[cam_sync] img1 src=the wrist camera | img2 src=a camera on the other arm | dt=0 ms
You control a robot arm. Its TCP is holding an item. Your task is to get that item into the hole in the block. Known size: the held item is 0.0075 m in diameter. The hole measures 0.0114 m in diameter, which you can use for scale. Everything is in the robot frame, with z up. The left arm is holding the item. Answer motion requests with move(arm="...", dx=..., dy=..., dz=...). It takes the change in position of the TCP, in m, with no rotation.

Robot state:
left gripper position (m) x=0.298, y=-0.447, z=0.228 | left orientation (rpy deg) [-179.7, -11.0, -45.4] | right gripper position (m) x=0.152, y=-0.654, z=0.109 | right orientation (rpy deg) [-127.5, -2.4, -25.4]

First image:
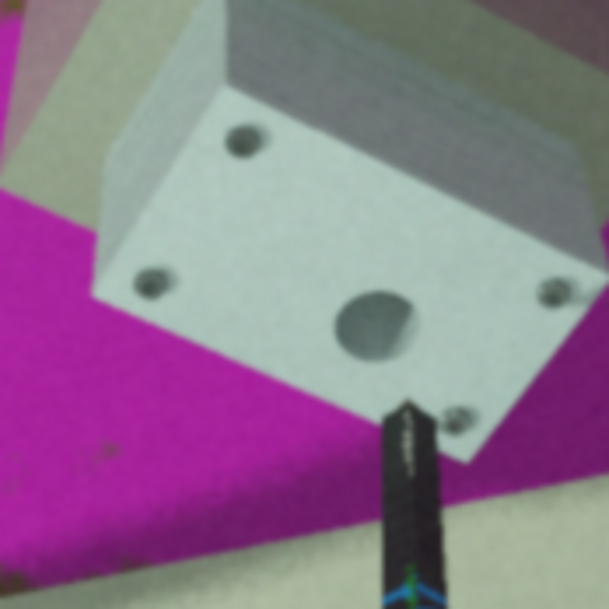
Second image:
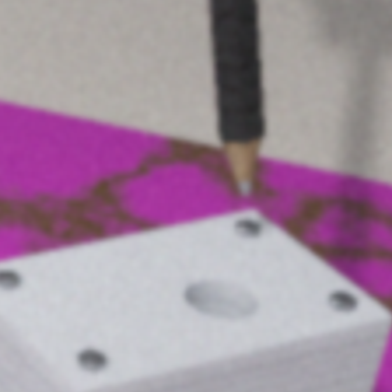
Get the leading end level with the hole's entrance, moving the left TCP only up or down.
move(arm="left", dx=0.000, dy=0.000, dz=-0.017)
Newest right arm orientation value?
[-127.5, -2.4, -25.4]
